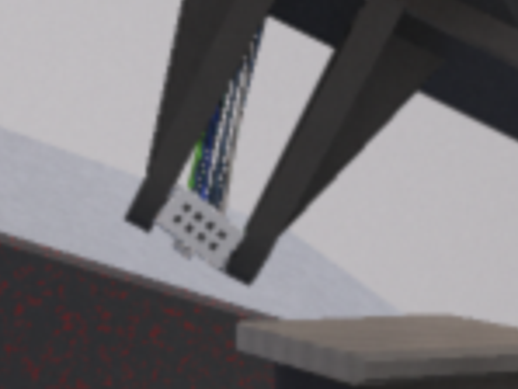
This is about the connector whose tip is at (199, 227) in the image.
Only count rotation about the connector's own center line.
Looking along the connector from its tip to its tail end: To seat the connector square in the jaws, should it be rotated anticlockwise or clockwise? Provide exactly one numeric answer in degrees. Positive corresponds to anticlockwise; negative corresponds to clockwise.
+9

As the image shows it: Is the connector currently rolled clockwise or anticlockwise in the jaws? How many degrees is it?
9 deg clockwise
